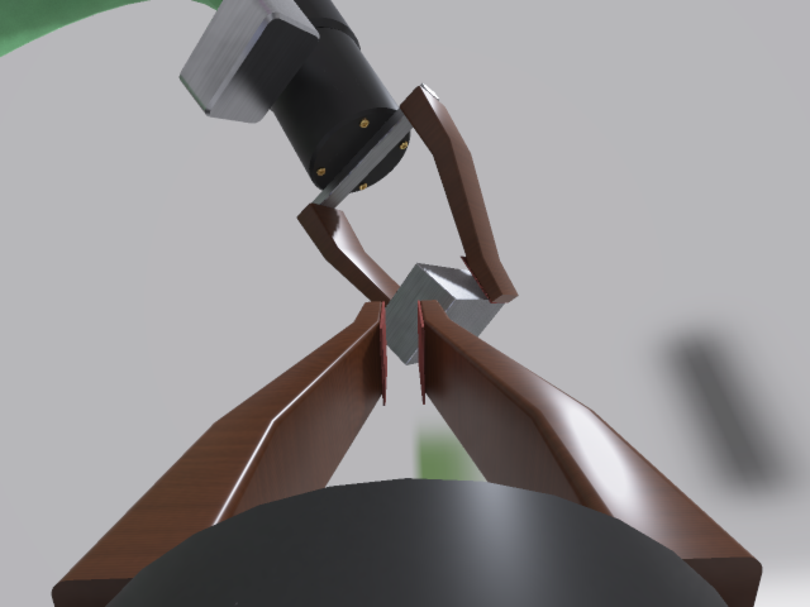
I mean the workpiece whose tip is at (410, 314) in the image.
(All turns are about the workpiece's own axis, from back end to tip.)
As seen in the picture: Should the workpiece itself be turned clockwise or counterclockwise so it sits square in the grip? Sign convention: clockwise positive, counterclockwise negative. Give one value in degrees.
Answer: 16
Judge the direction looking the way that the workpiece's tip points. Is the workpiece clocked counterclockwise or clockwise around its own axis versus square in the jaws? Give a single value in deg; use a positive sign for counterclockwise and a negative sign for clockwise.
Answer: -16
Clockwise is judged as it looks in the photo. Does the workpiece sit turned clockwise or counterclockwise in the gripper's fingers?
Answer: Counterclockwise
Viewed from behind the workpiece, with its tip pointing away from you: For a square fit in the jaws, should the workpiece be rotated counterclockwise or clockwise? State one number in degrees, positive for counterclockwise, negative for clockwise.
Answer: 16
